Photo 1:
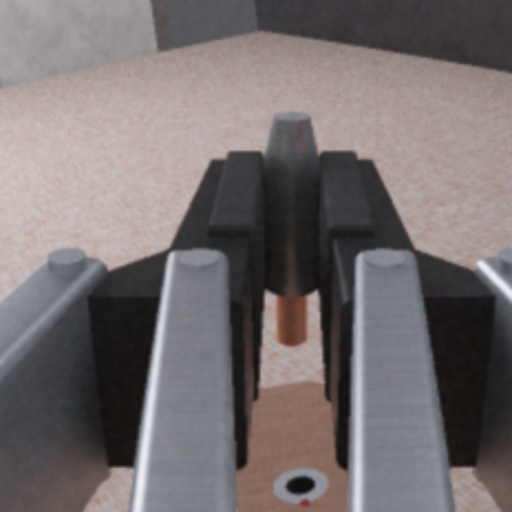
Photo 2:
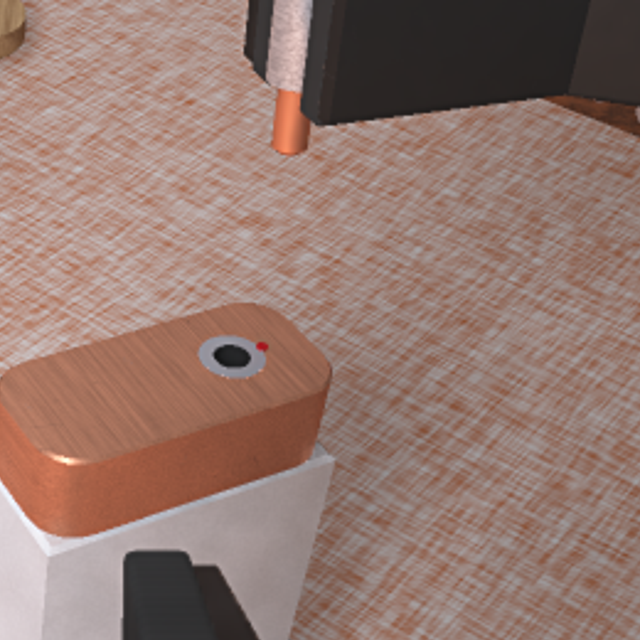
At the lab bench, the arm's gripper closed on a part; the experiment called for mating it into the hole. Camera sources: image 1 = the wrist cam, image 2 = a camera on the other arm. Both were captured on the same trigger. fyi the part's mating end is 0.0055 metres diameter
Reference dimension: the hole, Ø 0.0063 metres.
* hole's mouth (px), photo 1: (300, 485)
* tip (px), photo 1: (291, 342)
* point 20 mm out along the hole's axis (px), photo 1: (289, 404)
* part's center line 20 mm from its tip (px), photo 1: (291, 237)
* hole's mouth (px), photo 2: (232, 356)
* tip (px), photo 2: (288, 150)
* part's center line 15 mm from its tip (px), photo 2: (301, 51)
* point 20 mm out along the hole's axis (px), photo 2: (250, 254)
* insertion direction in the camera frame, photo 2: [-0.06, 0.68, 0.73]
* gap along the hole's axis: 0.0362 m
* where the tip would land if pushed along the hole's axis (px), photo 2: (251, 343)
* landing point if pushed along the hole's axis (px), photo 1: (312, 498)
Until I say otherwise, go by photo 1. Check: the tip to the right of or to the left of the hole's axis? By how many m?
right, 0.0020 m
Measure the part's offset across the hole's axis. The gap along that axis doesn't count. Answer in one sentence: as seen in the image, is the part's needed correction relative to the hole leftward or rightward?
Its needed correction is leftward.
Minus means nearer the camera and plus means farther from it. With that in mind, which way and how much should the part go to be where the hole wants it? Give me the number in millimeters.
+4.8 mm
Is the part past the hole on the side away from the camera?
No
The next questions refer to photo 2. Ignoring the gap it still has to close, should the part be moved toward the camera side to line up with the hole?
Yes
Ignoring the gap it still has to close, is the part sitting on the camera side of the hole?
No
